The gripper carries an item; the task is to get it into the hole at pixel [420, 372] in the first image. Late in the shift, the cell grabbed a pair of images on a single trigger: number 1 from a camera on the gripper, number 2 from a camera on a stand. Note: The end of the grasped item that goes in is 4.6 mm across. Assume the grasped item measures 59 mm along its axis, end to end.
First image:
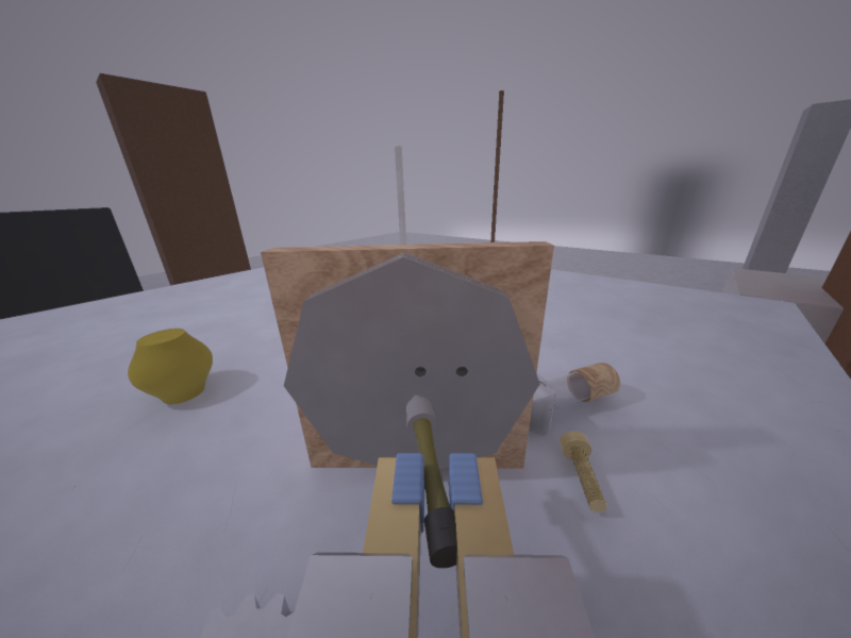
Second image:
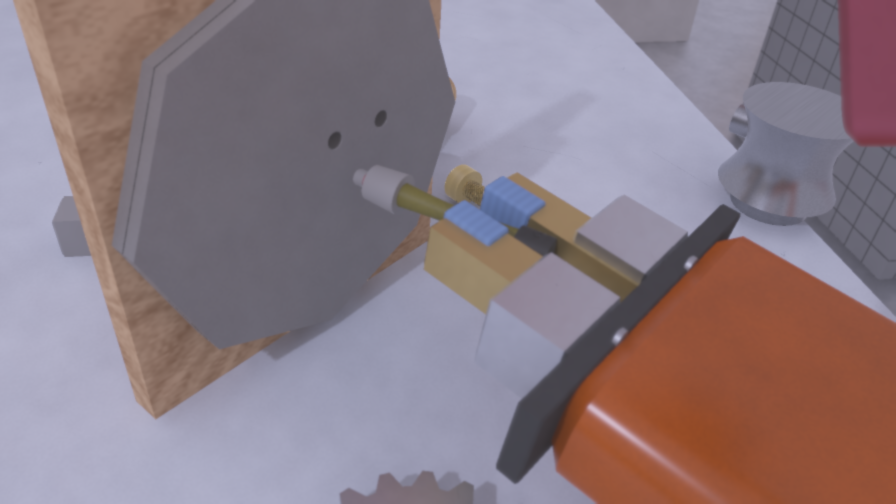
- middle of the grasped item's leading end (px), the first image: (417, 398)
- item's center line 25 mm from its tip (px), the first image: (426, 445)
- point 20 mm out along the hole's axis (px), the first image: (418, 401)
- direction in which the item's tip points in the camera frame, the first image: [-0.15, -0.40, 0.90]
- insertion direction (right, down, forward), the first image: [0.03, -0.38, 0.92]
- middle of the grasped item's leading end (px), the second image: (357, 176)
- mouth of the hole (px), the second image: (335, 140)
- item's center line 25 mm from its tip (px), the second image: (434, 207)
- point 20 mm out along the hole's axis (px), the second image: (386, 167)
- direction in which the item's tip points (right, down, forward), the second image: [-0.86, -0.37, 0.34]
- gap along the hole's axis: 10.1 mm
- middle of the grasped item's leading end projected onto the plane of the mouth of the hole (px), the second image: (332, 162)
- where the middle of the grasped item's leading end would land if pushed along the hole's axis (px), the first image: (418, 384)

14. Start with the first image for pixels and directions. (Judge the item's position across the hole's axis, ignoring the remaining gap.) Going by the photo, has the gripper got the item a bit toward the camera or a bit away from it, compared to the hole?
A bit away from the camera, 6.6 mm.

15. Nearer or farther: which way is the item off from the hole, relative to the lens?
Farther

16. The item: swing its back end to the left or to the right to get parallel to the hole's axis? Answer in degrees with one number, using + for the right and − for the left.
-10.2

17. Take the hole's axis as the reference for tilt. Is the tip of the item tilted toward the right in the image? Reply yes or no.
no

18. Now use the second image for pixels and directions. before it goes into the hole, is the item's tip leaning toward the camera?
yes

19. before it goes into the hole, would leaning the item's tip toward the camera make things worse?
yes
